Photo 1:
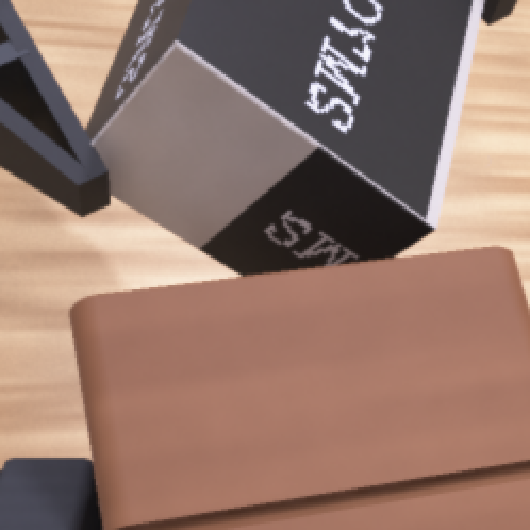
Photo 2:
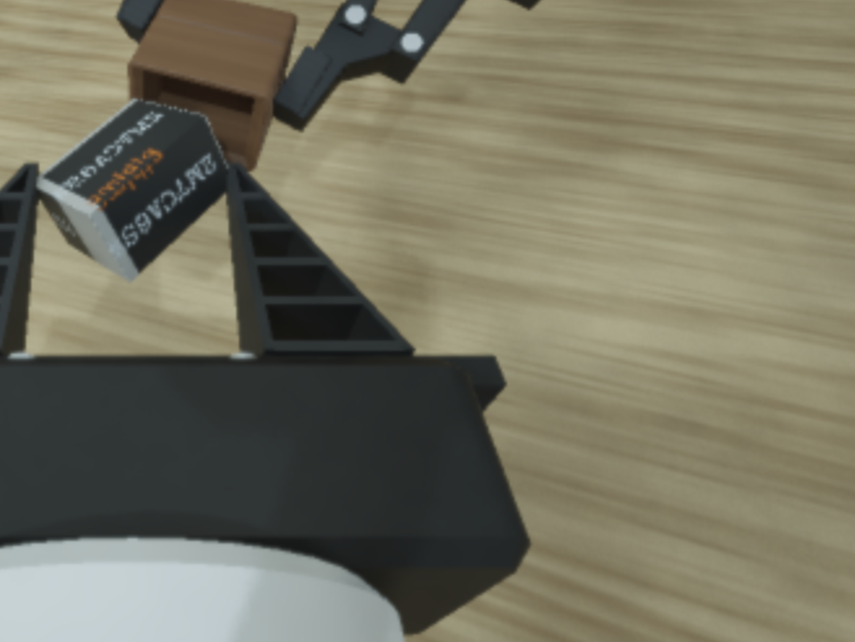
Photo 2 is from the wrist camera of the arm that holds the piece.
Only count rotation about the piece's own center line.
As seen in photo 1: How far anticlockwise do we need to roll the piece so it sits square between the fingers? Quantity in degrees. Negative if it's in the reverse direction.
35
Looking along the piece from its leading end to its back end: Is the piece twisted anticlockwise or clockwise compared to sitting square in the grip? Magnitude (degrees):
35 deg clockwise
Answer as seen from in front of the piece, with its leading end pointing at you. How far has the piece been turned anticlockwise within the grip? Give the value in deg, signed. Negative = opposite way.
-35
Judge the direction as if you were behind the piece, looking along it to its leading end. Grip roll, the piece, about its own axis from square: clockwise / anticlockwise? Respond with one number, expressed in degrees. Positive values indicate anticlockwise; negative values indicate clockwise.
35
